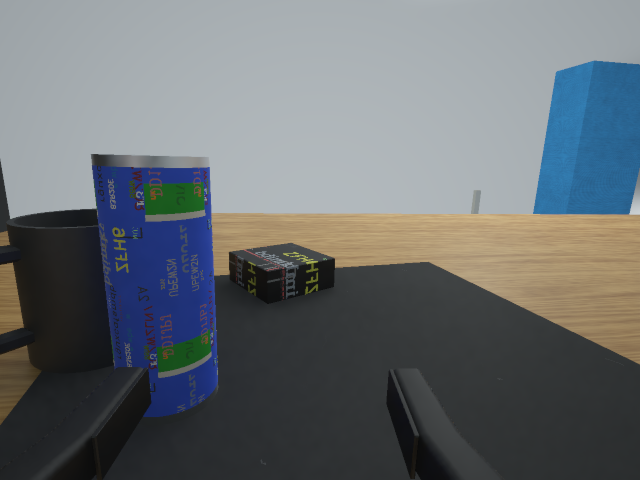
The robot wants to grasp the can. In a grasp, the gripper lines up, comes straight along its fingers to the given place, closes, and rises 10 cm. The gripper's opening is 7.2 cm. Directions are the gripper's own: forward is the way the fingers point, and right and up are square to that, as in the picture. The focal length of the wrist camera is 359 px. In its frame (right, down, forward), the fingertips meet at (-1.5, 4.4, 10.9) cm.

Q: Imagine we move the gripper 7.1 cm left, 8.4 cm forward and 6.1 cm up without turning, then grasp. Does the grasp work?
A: Yes
